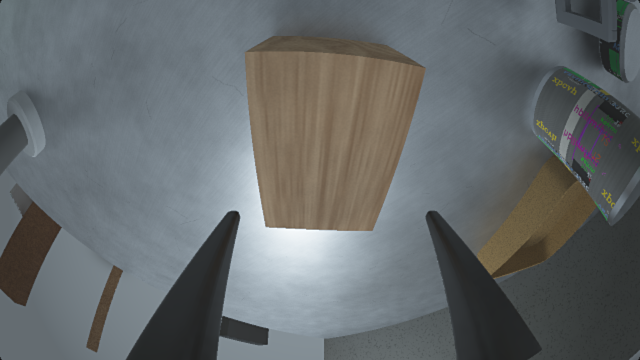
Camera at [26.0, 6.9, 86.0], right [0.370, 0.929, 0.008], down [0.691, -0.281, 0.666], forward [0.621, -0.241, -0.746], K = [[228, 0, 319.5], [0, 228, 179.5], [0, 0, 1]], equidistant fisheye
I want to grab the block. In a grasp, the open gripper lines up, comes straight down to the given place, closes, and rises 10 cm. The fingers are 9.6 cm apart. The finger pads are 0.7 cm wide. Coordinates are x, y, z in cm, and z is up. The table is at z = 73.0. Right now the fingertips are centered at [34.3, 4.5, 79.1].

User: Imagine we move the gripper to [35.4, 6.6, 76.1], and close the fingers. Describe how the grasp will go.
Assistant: A finger hits the block on the way in.

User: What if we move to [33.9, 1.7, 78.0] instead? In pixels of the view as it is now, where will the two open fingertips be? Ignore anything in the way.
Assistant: [204, 205] and [372, 208]

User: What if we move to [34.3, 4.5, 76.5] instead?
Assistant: [250, 179] and [412, 181]

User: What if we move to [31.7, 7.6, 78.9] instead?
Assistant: [265, 153] and [479, 159]

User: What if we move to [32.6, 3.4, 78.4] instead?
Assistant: [209, 187] and [400, 189]

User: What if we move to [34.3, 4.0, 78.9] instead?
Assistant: [233, 213] and [416, 213]

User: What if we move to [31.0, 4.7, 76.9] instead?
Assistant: [217, 138] and [412, 140]

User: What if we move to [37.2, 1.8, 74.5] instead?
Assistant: [247, 199] and [374, 200]
